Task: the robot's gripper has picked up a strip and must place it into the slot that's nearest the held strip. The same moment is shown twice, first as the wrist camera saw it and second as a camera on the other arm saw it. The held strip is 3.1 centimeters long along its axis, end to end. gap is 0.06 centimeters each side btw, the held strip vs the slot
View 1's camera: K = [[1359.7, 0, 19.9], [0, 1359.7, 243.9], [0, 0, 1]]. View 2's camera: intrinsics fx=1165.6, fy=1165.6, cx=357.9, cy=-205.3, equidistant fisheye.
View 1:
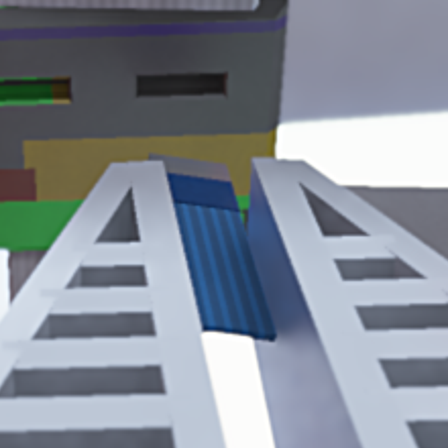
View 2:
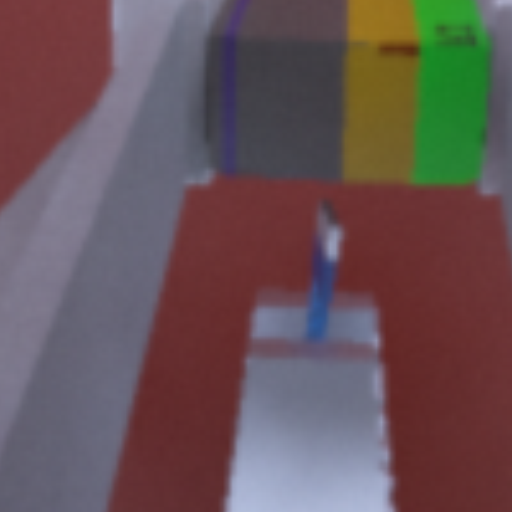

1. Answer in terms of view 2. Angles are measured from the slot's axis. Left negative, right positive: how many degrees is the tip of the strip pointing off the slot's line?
4.6°
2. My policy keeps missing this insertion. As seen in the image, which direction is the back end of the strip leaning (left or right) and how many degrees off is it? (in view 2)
Left, 4.6 degrees
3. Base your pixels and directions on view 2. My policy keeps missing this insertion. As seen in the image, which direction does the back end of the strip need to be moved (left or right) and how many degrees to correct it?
Right, 4.6 degrees
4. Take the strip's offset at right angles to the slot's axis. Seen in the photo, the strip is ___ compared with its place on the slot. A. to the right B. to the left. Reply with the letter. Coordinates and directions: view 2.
A
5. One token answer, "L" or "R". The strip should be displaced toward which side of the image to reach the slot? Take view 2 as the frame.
L
